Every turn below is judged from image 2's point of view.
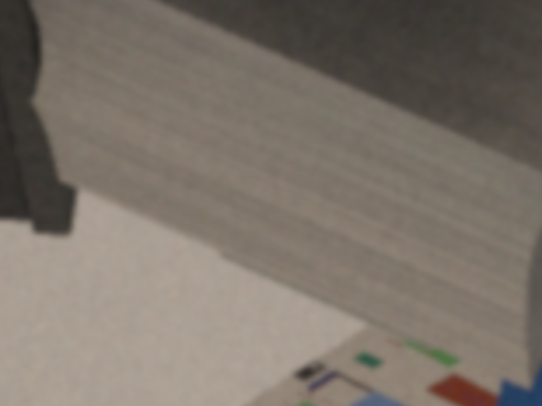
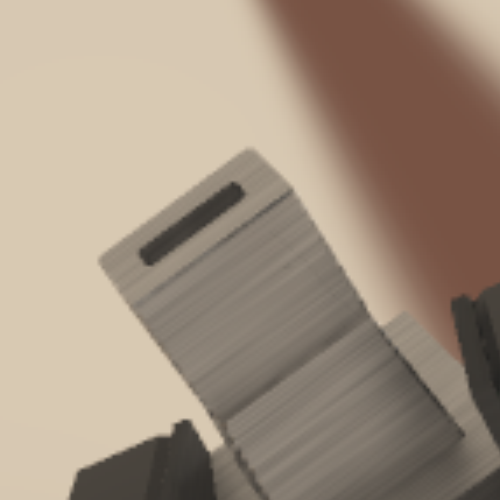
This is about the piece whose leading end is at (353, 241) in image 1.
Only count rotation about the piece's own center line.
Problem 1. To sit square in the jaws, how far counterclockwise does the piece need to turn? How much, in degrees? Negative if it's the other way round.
-18

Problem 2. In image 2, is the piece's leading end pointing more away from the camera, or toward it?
Toward

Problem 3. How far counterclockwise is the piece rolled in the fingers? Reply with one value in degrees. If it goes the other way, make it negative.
18

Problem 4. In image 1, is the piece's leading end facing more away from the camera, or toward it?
Away
